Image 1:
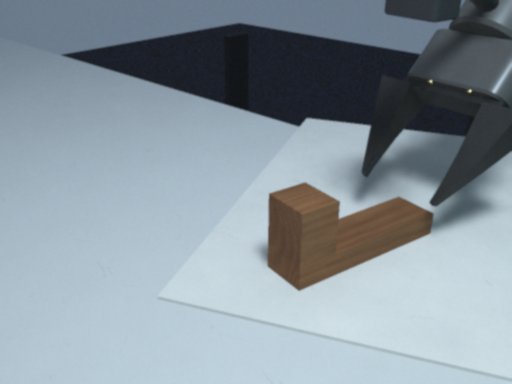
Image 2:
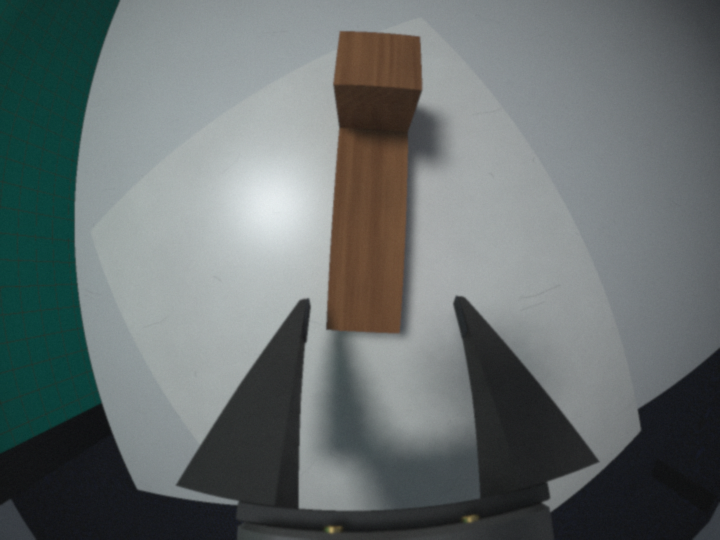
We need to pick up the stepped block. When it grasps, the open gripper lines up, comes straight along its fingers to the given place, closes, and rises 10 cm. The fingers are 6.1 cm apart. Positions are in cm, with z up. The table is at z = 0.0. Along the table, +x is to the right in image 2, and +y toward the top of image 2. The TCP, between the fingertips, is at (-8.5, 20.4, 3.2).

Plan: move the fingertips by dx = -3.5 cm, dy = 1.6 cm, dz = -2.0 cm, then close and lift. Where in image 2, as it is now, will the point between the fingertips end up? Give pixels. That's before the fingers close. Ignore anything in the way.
(307, 264)

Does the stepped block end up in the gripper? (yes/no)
no
